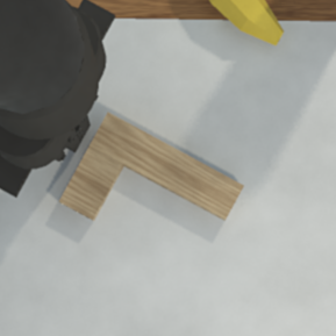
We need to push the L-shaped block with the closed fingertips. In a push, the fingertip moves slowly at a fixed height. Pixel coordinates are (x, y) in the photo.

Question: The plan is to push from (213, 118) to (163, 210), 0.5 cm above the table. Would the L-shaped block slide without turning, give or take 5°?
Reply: No.
